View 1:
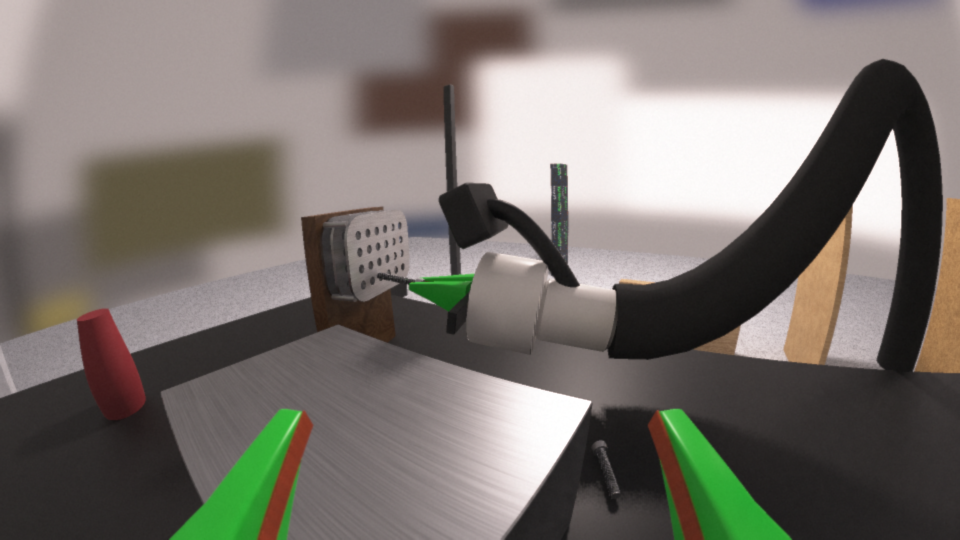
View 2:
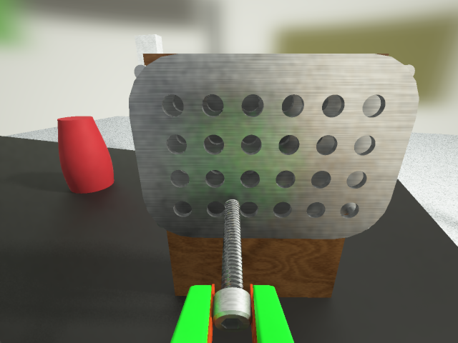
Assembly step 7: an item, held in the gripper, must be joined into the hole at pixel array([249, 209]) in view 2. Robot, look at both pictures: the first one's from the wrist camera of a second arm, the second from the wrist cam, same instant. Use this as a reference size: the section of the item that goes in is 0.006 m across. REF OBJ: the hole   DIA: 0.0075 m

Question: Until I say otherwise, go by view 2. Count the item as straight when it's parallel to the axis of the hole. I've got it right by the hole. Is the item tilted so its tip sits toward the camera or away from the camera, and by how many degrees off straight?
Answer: Tip toward the camera, 9°

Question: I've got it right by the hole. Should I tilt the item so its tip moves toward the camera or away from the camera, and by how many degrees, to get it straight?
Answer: Tip away from the camera, 9°

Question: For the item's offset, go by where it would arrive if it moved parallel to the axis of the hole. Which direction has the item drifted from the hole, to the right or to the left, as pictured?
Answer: It has drifted to the left.

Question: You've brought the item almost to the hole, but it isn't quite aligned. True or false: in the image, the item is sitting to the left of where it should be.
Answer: True

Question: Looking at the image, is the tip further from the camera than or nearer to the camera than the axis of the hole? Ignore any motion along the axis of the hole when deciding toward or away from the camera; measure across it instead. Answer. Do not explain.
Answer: nearer

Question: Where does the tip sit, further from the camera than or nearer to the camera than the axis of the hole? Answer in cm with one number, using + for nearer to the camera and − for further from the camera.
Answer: 0.38

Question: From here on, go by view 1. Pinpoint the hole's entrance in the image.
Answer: (380, 277)

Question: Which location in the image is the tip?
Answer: (378, 275)

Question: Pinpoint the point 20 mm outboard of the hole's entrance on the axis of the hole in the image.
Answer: (400, 277)

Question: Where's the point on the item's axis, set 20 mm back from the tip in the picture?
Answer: (398, 279)

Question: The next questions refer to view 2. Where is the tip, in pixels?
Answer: (232, 204)

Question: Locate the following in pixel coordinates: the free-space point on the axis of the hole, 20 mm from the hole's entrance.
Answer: (252, 242)

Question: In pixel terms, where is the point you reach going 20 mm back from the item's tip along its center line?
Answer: (232, 244)

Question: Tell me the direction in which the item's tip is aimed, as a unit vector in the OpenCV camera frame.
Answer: [0.00, -0.51, 0.86]

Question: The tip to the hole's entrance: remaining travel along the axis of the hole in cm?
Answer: 0.21 cm

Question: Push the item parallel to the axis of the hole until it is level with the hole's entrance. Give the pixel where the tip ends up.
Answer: (232, 202)

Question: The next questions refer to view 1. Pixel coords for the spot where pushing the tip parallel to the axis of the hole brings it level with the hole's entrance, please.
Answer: (376, 275)
